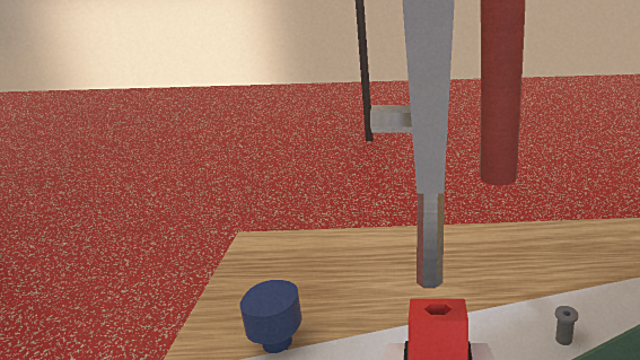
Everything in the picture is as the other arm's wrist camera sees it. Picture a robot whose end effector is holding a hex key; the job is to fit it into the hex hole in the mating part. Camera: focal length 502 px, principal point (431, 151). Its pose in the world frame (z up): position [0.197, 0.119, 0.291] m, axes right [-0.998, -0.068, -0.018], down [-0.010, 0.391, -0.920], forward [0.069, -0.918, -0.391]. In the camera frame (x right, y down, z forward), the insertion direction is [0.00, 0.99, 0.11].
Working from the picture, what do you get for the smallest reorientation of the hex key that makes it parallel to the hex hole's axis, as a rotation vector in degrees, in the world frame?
[0, 1, 0]
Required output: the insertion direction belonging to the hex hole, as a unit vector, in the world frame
[0.00, 0.28, -0.96]
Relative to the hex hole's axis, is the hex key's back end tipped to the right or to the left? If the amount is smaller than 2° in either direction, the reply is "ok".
ok
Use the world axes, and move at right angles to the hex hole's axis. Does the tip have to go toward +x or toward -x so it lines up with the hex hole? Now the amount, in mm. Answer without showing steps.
-x, 2.1 mm
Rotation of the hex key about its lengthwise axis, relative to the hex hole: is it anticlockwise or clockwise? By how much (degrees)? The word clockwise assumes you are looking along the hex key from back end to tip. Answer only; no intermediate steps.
clockwise, 1°
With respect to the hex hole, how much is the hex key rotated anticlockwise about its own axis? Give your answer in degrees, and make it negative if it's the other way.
-1
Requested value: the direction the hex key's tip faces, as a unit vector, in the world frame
[0.01, 0.28, -0.96]
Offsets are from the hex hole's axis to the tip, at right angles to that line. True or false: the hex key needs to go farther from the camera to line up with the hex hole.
True
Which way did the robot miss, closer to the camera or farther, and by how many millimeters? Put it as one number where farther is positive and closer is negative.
-3.1 mm
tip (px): (429, 284)
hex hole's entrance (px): (437, 309)
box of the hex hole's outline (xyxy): [424, 303, 451, 314]
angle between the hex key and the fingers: 2°
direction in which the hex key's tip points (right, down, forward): [-0.01, 0.99, 0.12]
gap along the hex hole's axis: 8.4 mm
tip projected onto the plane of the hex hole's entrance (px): (429, 313)
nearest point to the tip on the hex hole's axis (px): (438, 280)
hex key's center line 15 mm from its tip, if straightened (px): (429, 230)
